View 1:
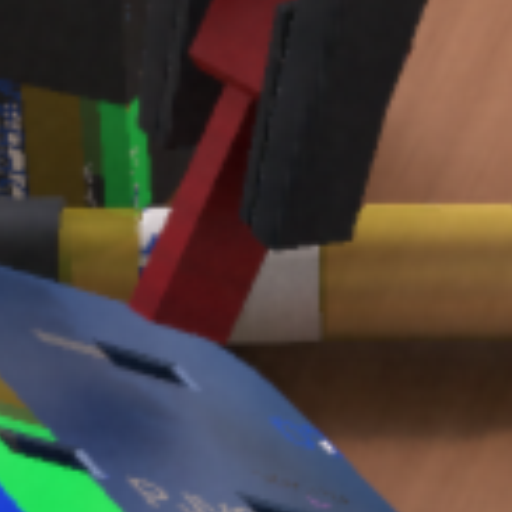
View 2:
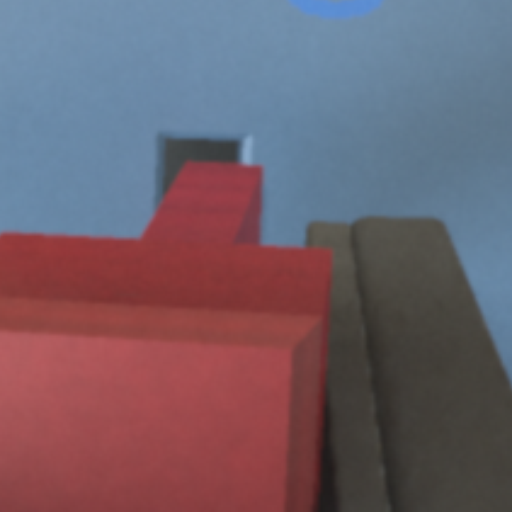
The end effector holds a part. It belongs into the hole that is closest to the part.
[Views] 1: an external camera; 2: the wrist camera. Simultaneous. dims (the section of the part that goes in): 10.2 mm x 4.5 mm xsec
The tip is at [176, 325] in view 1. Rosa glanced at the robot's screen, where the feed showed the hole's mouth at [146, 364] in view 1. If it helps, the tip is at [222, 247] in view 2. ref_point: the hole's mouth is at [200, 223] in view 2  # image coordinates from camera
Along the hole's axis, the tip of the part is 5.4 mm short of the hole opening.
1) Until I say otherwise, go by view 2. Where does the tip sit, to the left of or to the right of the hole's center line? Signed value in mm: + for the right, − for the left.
1
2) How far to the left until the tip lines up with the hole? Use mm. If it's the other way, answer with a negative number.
1
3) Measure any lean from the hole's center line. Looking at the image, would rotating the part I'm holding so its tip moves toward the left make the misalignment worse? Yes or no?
No
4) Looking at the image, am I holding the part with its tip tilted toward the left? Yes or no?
No
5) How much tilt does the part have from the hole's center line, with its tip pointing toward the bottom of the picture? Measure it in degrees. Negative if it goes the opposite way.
0.6
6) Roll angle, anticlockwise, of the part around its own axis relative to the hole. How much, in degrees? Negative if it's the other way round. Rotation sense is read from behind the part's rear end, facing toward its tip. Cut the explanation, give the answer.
1.2
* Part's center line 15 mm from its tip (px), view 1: [236, 191]
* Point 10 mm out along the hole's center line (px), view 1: [192, 282]
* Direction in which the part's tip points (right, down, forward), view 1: [-0.38, 0.90, 0.20]
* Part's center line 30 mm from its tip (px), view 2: [147, 429]
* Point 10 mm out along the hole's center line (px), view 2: [204, 267]
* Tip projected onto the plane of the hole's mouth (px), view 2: [218, 224]
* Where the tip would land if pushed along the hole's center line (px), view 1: [151, 370]
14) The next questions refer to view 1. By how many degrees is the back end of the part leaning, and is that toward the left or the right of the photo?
4.9°, toward the left.
